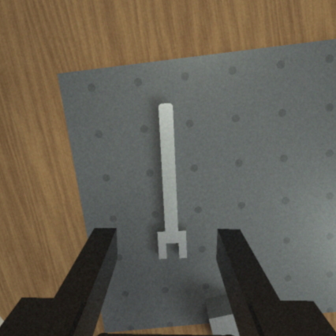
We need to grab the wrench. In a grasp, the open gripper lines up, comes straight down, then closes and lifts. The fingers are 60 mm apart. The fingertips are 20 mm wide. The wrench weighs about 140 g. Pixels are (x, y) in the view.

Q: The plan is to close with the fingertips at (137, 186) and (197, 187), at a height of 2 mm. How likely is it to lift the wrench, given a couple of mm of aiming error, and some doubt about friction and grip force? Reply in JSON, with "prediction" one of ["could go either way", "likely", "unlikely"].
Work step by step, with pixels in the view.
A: Way in: clear.
The fingers overlap it by 5 mm from their tips.
Width at the pads: 13 mm
Once gripped, the pads press on it head-on.
Weight: about 140 g
Center of mass: (169, 191), 4 mm horizontally from the middle of where it's gripped
The pads can hold that.
Answer: {"prediction": "likely"}
